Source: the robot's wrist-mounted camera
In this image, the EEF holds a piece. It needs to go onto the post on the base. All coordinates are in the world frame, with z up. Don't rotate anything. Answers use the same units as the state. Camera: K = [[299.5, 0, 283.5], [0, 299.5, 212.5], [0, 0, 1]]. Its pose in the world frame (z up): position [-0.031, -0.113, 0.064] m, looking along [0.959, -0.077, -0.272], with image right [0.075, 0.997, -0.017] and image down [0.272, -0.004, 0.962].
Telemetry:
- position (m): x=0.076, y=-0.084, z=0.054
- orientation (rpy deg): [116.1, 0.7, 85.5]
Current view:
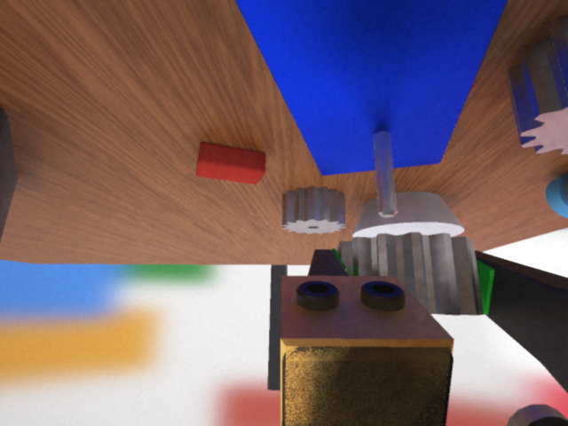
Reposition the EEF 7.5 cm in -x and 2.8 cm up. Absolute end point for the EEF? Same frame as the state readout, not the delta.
x=0.001, y=-0.084, z=0.082
